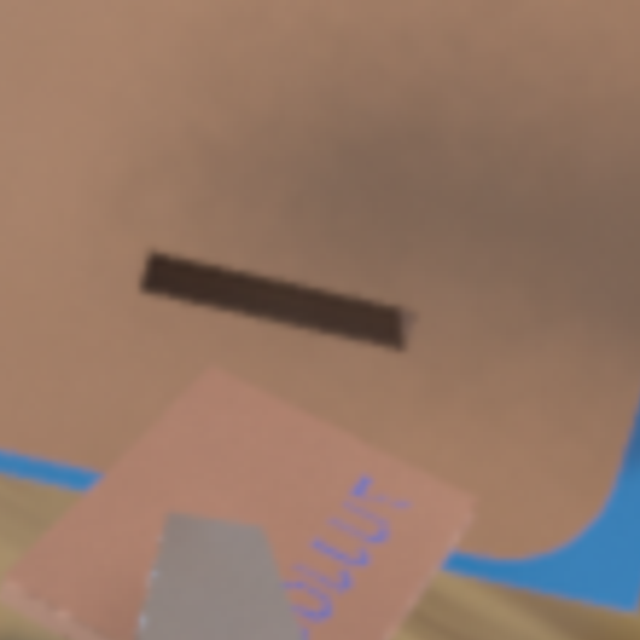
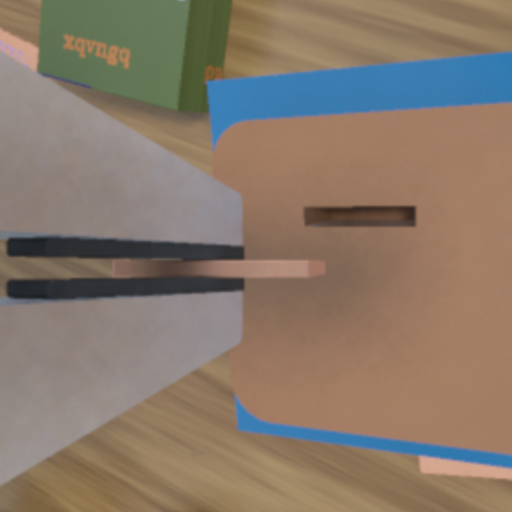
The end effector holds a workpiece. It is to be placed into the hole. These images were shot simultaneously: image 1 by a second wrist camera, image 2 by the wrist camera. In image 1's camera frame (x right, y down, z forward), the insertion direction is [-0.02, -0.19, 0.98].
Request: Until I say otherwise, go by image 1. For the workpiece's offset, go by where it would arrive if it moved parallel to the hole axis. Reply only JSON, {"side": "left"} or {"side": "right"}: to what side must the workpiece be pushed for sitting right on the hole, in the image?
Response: {"side": "left"}

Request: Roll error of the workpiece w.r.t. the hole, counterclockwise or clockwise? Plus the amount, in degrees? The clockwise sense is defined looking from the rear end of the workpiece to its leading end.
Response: Clockwise, 1 deg

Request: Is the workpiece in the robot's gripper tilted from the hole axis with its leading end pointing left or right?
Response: Right

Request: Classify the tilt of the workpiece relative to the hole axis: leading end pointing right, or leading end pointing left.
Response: Right

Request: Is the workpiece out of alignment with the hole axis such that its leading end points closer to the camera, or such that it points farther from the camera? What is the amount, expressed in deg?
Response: Closer, 2 deg

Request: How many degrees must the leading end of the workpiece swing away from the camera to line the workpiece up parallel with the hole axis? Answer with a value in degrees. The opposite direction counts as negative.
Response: 2

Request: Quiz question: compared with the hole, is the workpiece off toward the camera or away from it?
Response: Toward it

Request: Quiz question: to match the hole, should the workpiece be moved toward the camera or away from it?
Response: Away from it
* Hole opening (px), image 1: (278, 301)
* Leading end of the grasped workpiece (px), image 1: (340, 440)
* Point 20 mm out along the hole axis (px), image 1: (282, 399)
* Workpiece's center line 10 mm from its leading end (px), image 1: (286, 505)
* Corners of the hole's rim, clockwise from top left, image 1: (149, 250), (417, 311), (405, 352), (138, 291)
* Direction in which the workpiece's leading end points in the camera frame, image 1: [0.43, -0.23, 0.87]
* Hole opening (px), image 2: (357, 216)
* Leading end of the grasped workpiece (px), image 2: (253, 267)
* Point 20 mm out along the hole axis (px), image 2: (311, 228)
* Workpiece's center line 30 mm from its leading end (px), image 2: (214, 268)
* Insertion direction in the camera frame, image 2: [0.39, -0.18, 0.90]
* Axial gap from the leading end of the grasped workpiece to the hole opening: 34.7 mm
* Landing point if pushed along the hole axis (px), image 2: (345, 239)
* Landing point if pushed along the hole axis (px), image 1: (324, 263)

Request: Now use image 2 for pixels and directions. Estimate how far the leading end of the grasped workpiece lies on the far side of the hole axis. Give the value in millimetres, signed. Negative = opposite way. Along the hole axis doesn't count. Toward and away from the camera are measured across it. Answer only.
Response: 4.4

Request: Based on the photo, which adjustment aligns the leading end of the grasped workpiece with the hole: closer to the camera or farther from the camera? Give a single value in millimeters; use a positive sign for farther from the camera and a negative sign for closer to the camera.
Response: -4.4
